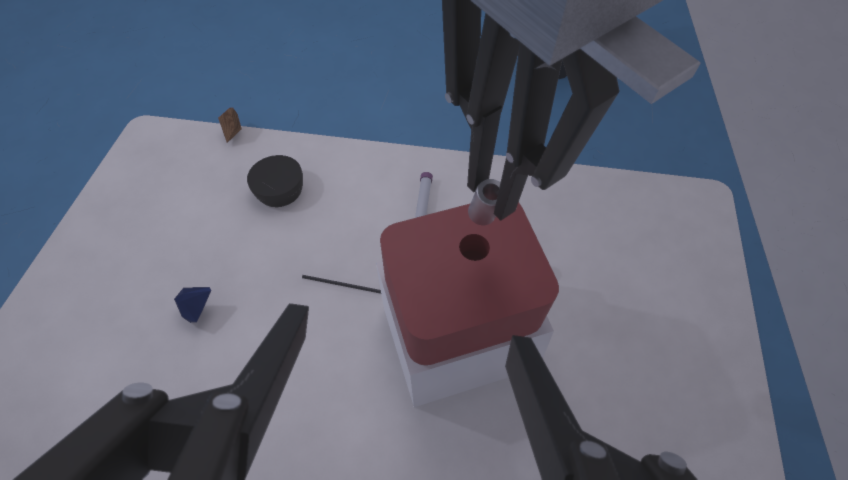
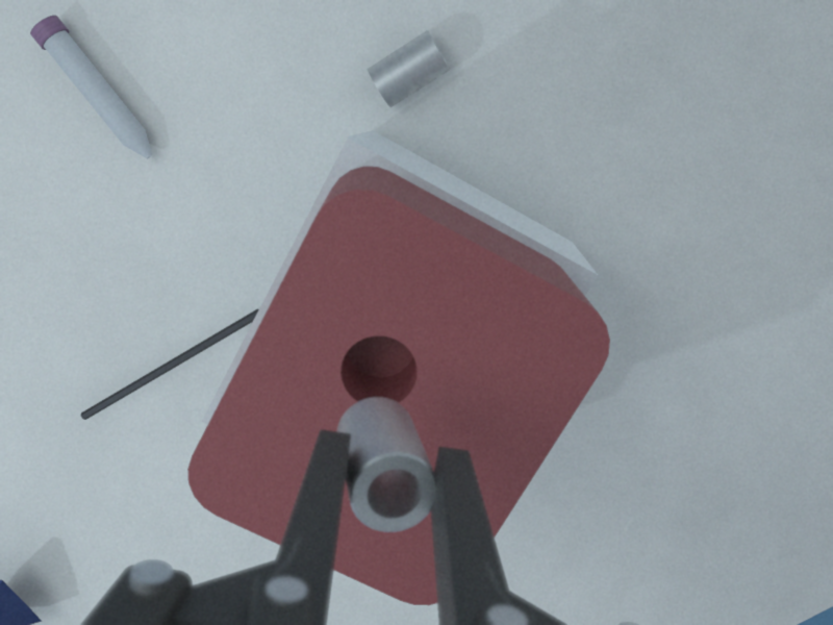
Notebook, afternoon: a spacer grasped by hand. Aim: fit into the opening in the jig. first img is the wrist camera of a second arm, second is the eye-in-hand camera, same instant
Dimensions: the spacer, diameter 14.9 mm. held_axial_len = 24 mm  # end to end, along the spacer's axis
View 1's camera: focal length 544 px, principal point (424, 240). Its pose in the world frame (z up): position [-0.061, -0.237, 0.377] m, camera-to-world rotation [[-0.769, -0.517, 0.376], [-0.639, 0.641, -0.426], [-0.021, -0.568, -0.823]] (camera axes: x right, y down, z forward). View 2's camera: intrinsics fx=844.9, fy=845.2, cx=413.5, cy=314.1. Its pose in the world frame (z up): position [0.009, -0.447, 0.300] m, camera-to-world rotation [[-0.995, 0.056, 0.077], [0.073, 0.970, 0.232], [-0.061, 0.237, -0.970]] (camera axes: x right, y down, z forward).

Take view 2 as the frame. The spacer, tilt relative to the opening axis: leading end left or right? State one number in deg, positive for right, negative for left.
-9
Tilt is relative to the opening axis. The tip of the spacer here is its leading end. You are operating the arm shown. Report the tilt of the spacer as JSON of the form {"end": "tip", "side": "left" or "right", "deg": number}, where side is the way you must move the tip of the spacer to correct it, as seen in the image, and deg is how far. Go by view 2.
{"end": "tip", "side": "right", "deg": 9}
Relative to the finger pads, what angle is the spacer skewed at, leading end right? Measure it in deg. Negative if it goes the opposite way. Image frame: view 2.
-9
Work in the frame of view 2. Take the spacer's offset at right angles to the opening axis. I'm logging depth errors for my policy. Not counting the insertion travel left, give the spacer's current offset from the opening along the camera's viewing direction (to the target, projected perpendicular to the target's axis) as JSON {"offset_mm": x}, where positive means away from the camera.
{"offset_mm": -1.0}
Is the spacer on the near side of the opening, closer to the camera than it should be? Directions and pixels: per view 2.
Yes
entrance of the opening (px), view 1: (474, 247)
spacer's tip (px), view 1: (481, 212)
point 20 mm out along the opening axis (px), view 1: (477, 229)
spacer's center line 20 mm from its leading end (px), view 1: (490, 195)
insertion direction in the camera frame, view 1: [-0.01, 0.50, 0.87]
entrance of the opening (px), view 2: (379, 372)
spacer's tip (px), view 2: (375, 433)
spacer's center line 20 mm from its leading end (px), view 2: (391, 483)
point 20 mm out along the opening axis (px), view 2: (376, 404)
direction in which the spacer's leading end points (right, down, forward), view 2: [-0.18, -0.30, 0.94]
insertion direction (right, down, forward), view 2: [-0.02, -0.28, 0.96]
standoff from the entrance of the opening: 36.6 mm
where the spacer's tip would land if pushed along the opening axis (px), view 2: (379, 368)
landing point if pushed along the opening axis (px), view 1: (475, 246)
